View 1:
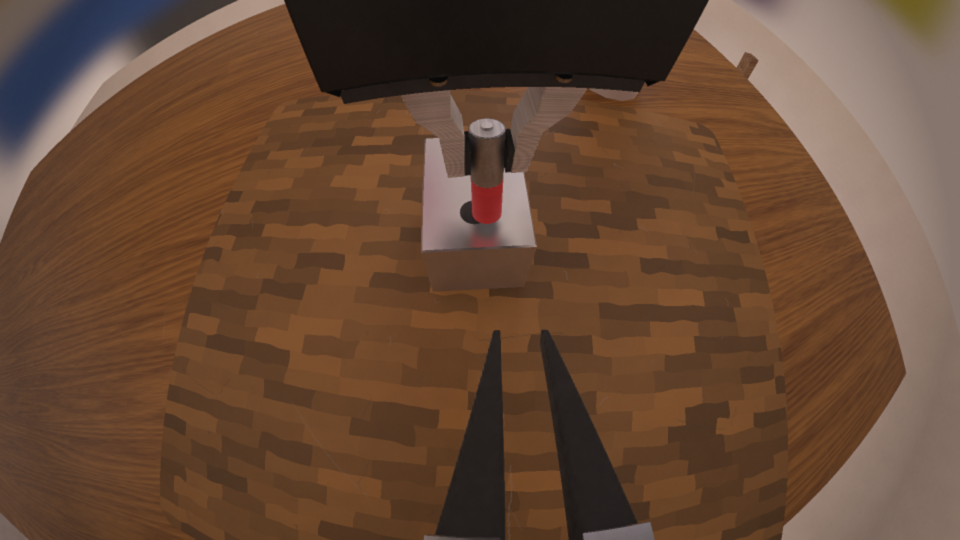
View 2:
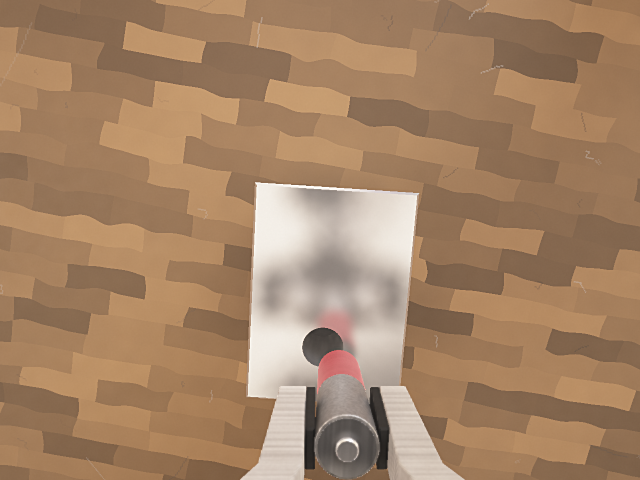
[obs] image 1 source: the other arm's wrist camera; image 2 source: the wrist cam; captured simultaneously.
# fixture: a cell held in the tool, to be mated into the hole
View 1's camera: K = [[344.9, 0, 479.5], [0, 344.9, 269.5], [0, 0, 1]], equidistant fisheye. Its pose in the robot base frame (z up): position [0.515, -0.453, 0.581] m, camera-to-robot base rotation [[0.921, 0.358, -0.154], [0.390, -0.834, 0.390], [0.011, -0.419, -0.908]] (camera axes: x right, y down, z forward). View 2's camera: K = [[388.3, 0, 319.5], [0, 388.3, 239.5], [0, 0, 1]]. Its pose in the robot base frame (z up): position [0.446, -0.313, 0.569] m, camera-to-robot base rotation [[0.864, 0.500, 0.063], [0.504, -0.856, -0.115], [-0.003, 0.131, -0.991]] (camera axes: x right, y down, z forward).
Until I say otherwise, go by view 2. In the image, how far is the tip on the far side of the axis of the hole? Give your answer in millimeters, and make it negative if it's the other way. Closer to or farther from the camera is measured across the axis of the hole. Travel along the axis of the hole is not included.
6.0
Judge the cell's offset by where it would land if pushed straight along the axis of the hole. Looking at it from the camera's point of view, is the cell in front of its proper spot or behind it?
behind
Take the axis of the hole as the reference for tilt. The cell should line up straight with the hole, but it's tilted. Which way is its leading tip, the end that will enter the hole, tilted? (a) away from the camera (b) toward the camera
a
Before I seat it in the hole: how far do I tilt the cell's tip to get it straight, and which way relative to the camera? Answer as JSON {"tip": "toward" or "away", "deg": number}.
{"tip": "toward", "deg": 7}
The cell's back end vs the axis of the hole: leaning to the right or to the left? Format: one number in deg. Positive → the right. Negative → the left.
0
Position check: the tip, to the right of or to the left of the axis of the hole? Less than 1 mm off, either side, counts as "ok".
Right
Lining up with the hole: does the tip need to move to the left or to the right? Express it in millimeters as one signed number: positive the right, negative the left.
-5.2
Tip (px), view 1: [487, 213]
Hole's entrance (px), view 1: [474, 211]
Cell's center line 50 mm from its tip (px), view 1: [486, 127]
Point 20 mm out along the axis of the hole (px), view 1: [474, 187]
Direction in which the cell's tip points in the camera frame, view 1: [0.02, 0.53, 0.85]
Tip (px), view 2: [338, 370]
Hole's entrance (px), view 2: [322, 347]
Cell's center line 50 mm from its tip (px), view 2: [347, 448]
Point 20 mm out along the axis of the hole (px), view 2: [323, 373]
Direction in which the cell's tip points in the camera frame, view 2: [0.01, 0.00, 1.00]
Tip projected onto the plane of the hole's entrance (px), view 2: [338, 362]
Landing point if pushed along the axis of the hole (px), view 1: [486, 220]
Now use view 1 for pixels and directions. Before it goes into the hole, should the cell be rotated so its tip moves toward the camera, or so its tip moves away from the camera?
It should be rotated so its tip moves away from the camera.
